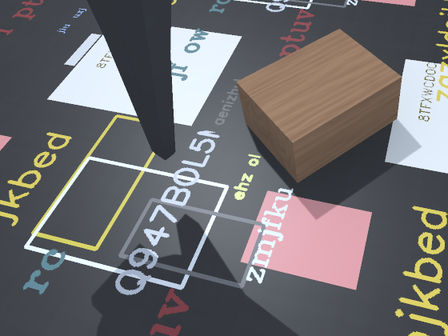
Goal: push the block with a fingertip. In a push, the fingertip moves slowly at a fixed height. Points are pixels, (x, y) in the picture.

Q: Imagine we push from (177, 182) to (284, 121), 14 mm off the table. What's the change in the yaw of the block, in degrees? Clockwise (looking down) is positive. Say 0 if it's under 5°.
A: 0
